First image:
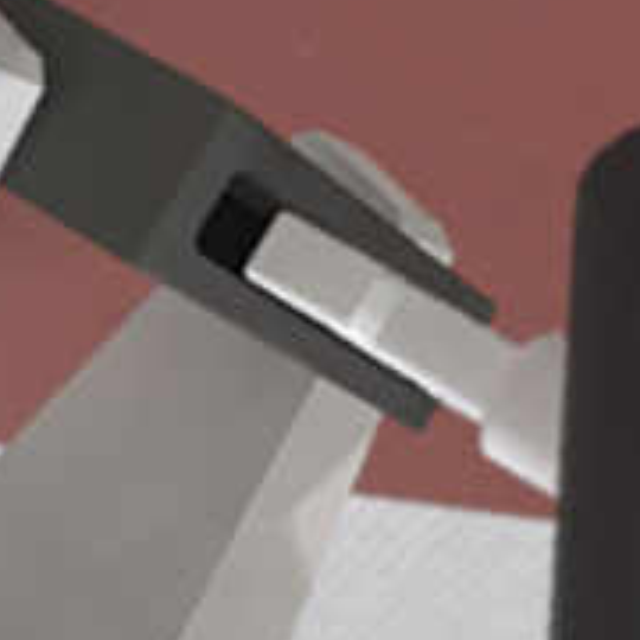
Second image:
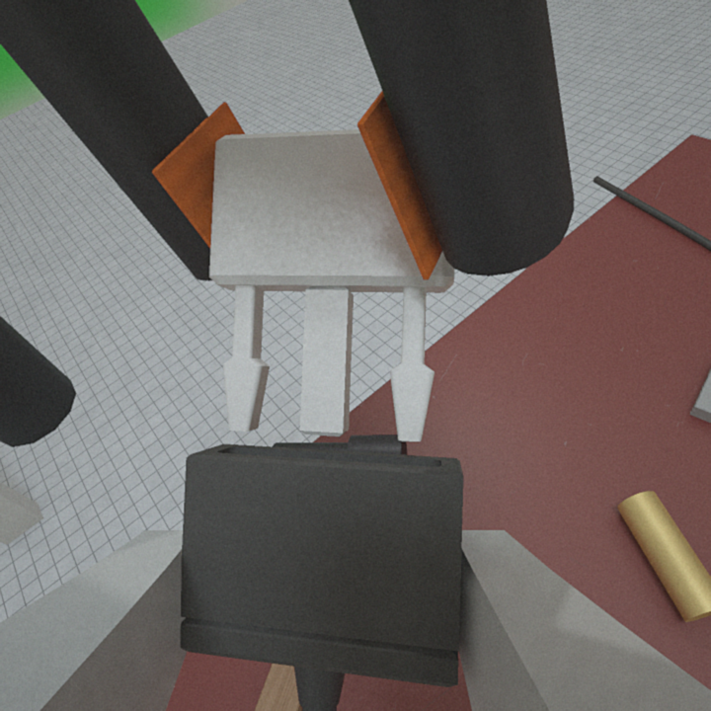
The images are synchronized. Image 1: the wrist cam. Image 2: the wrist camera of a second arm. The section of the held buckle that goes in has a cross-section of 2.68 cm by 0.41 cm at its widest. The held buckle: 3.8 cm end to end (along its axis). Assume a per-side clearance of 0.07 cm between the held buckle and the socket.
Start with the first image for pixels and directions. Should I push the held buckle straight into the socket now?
Yes. It's lined up and straight, so guide it straight in.
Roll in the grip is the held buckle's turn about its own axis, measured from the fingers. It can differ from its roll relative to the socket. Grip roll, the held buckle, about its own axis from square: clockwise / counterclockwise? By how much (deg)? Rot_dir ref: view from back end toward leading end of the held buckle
counterclockwise, 25°
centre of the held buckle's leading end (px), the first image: (370, 313)
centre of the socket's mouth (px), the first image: (342, 291)
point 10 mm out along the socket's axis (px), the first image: (467, 364)
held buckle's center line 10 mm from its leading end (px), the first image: (497, 388)
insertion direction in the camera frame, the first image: [-0.80, -0.47, 0.37]
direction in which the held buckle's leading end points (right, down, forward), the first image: [-0.80, -0.47, 0.37]
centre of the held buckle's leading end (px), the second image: (324, 433)
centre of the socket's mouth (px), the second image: (328, 456)
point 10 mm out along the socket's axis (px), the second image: (331, 376)
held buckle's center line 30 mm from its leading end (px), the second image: (333, 198)
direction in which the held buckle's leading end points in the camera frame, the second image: [-0.04, 1.00, -0.03]
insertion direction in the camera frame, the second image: [-0.04, 1.00, -0.03]
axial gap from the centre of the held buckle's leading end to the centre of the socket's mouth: 2.8 mm
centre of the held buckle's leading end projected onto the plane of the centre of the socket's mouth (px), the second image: (323, 456)
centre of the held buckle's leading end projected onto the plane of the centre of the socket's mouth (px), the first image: (336, 293)
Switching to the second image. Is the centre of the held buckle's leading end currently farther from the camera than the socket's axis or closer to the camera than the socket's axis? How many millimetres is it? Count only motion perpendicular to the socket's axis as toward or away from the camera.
closer, 0.2 mm
